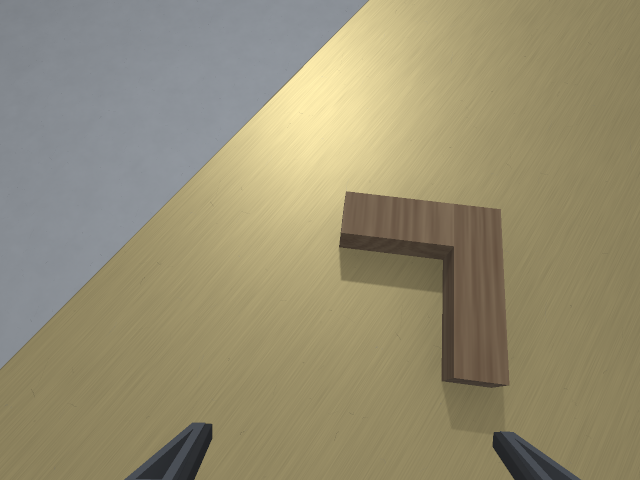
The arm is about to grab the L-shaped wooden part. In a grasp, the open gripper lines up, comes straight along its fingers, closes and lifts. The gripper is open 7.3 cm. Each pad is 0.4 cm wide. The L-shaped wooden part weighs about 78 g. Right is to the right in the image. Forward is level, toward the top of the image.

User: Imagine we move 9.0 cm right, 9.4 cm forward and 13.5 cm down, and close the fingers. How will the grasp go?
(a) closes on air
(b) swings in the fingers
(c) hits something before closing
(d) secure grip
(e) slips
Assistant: d
